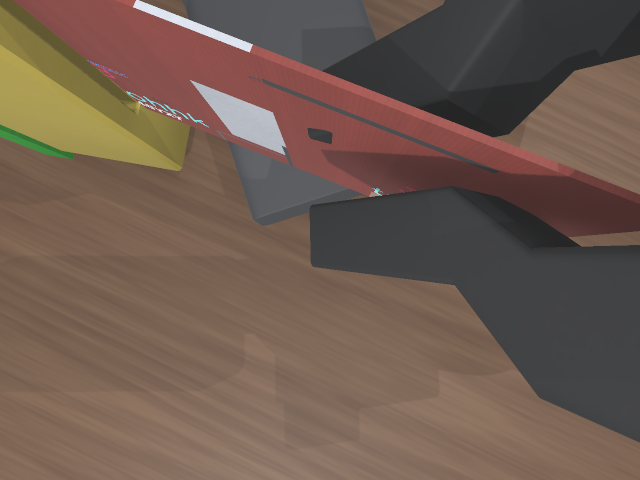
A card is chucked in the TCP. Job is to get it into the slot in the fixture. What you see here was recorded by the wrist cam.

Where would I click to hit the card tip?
(76, 48)

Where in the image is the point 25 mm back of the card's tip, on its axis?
(212, 102)

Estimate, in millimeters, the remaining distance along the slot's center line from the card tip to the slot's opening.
1.6 mm

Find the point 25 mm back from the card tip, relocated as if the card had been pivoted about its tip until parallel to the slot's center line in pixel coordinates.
(221, 74)

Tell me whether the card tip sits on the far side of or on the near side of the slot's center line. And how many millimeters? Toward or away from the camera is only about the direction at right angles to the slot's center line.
0.1 mm to the far side

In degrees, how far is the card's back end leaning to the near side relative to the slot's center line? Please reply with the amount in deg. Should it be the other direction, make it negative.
+5

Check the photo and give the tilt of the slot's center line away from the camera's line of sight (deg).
57

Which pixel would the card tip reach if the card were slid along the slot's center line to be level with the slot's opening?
(67, 47)

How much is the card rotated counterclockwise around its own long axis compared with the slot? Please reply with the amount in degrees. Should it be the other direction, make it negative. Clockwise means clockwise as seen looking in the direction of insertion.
+1

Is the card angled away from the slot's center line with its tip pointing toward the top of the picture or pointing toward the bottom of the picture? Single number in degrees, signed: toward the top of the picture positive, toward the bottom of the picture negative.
+11

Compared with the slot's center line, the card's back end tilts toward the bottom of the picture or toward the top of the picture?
Down

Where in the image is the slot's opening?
(66, 47)
